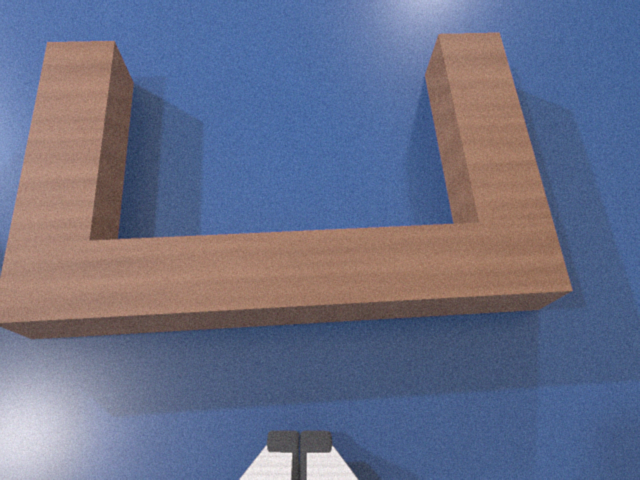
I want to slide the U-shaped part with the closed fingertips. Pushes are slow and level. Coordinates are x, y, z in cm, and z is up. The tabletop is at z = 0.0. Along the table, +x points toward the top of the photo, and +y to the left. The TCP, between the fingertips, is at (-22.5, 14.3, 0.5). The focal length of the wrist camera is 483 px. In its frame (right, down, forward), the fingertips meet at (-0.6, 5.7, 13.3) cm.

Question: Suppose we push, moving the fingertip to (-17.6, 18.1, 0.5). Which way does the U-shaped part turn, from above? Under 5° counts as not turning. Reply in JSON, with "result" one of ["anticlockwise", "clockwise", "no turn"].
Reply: {"result": "clockwise"}
